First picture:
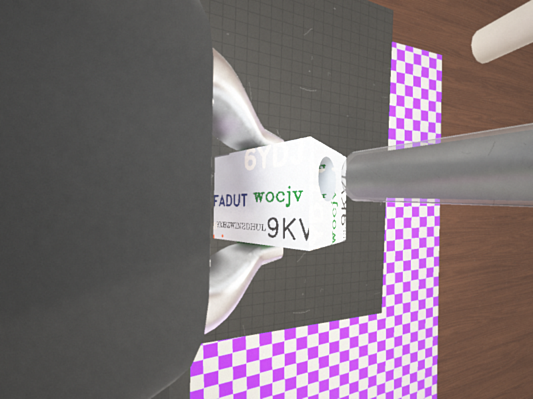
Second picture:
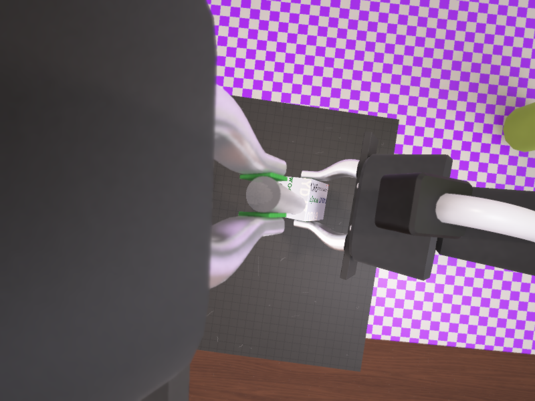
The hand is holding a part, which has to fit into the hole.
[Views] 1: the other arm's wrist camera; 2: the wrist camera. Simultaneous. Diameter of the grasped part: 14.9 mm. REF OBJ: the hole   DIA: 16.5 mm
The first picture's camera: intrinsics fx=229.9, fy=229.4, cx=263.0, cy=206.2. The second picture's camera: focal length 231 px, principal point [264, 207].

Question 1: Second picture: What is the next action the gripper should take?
Swing the part's rear end 16.7° away from the viewer, pivoting on its leading end. Move the part 8 mm away from the viewer. Then guide it straight in.
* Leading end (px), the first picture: [354, 176]
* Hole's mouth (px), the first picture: [327, 179]
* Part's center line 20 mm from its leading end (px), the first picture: [431, 171]
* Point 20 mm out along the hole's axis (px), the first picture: [389, 174]
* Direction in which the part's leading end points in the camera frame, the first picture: [-0.58, -0.05, 0.82]
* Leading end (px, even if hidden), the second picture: [296, 204]
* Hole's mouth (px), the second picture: [293, 205]
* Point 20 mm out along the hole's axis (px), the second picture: [283, 204]
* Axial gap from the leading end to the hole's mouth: 12 mm
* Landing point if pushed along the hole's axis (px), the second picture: [302, 205]
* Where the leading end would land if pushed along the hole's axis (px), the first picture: [318, 179]
